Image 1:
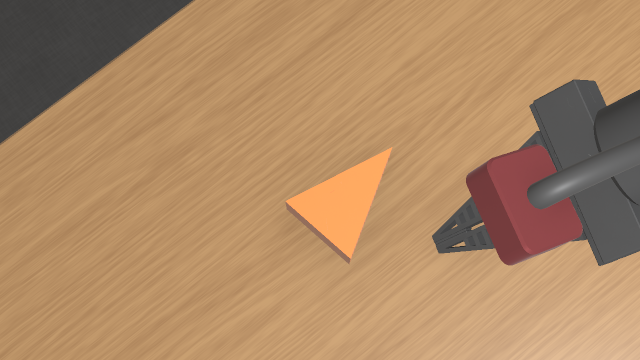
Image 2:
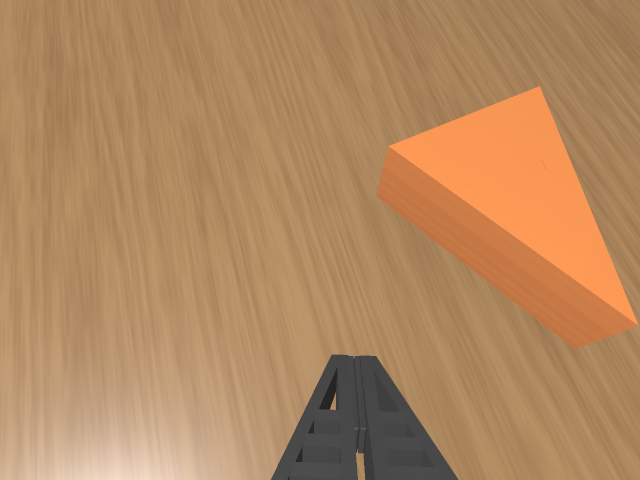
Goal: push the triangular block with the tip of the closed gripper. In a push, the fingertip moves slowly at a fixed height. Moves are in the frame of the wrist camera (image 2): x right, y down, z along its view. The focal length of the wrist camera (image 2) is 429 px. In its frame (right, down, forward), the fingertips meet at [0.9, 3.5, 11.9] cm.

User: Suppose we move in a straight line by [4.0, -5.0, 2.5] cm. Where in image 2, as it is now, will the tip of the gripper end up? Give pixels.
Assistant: [467, 195]

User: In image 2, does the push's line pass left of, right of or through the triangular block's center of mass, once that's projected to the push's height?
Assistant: Left of it

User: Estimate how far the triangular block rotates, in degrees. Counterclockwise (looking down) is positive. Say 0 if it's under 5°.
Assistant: -24
